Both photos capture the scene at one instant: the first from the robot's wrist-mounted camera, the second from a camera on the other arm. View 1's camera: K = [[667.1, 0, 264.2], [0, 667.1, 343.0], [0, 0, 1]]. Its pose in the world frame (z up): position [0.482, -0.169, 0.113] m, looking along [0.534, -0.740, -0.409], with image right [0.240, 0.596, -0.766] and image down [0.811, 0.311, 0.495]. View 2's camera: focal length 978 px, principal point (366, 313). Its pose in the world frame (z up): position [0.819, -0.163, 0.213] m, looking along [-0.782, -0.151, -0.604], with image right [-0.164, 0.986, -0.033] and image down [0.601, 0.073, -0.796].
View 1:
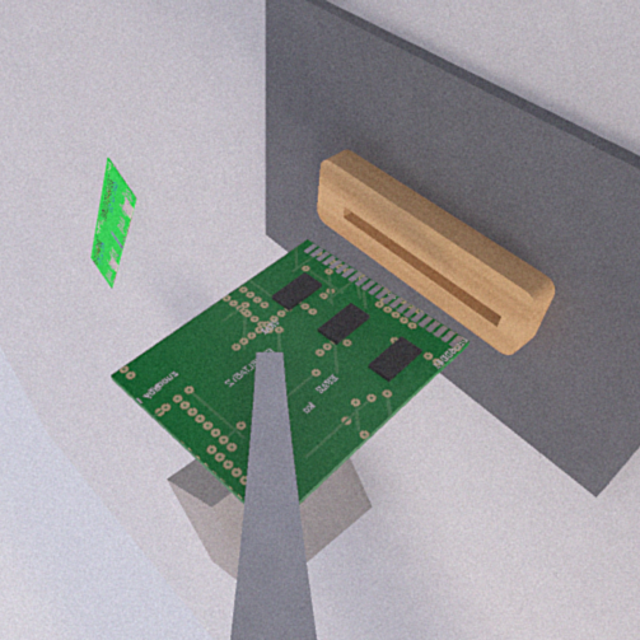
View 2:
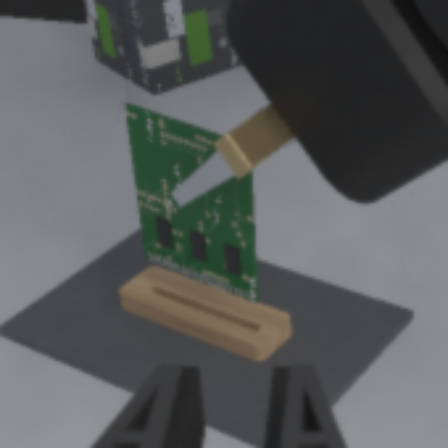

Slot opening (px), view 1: (415, 262)
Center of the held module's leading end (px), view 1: (382, 288)
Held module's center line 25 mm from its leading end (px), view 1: (308, 347)
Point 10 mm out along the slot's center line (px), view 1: (386, 282)
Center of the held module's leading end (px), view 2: (200, 279)
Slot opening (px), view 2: (202, 307)
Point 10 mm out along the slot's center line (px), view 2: (198, 284)
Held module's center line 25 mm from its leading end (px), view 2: (194, 218)
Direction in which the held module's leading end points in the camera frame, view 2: [-0.04, 0.77, 0.64]
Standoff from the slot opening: 12.2 mm
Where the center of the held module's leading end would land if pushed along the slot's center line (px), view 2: (205, 308)
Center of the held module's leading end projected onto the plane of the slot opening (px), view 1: (418, 264)
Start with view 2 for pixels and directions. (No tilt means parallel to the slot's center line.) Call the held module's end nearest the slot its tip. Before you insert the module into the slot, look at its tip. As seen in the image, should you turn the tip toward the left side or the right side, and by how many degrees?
The right side, 3 degrees
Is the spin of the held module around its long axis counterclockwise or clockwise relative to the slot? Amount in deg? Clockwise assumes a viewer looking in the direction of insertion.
1° counterclockwise
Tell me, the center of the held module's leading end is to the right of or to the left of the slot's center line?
Right
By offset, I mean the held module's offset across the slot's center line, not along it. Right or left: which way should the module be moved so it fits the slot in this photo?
left
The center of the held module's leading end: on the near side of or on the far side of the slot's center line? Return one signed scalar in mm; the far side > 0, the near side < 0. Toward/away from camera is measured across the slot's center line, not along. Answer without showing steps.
-0.6
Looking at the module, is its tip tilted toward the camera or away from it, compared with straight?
away
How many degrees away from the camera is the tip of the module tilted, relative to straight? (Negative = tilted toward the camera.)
3°
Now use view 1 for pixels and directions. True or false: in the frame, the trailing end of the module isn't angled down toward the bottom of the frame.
False
